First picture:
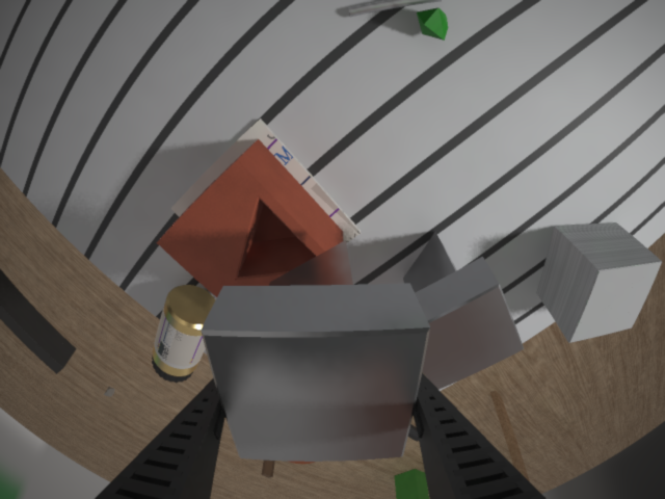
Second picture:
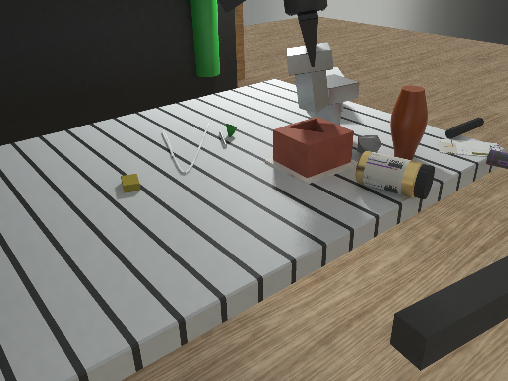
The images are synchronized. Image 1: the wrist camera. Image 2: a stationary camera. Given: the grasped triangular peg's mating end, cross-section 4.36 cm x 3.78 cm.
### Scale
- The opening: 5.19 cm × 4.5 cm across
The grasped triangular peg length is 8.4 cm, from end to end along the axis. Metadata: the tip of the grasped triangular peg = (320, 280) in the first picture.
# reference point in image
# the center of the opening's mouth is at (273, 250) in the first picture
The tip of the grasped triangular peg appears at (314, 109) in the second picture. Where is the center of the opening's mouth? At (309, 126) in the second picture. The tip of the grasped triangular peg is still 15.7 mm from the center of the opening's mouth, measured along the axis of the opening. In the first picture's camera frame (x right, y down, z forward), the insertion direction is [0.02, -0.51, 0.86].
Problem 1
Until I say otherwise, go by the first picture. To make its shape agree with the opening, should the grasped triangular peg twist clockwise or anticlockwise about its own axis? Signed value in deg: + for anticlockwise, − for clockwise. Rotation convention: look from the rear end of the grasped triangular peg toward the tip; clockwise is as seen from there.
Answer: 39

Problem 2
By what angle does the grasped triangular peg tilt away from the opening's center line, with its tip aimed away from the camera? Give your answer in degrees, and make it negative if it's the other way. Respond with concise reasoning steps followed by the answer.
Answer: If it were straight, the grasped triangular peg would be seen about 36° from end-on
It's seen about 28° from end-on
Its rear end leans 36 - 28 = 8° nearer to the camera, so its tip points further from the camera
Answer: 8

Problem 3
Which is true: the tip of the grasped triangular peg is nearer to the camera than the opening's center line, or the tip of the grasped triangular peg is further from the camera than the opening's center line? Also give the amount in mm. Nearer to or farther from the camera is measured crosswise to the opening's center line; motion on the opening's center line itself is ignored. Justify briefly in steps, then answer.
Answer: The first picture: tip at (320, 280), opening at (273, 250)
The second picture: tip at (314, 109), opening at (309, 126)
Let g be the gap along the axis, d the offset away from the first picture's camera, and s the offset to the right in the first picture
s ≈ 26.7 mm
In the first picture it looks 7.1 mm out along the axis: 0.54 g + 0.83 d - 0.11 s = 7.1
In the second picture it looks 23.9 mm out along the axis: 0.94 g - 0.06 d + 0.35 s = 23.9
Solving: g = 15.6 mm, d = 1.9 mm
Answer: Further, 1.9 mm

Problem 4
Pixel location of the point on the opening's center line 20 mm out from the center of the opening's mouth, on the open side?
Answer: (266, 271)

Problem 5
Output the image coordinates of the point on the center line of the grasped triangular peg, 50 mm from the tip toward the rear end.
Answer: (318, 342)

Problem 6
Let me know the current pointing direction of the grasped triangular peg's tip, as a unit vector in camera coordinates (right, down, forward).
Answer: [-0.02, -0.38, 0.92]

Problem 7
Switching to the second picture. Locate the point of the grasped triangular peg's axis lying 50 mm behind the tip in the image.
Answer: (310, 74)

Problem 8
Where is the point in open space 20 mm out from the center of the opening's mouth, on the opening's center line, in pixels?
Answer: (309, 112)

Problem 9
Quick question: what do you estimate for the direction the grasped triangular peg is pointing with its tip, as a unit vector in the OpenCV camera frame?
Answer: [0.16, 0.89, 0.43]

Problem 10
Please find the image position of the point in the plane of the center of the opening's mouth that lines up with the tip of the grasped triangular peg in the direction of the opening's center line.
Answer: (314, 119)

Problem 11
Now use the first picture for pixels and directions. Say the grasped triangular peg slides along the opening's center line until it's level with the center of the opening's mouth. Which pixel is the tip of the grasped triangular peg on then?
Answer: (321, 263)

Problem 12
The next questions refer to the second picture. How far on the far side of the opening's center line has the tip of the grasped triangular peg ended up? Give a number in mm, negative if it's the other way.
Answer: 26.1

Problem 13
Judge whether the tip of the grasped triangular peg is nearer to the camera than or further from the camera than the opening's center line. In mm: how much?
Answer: Further, 26.1 mm
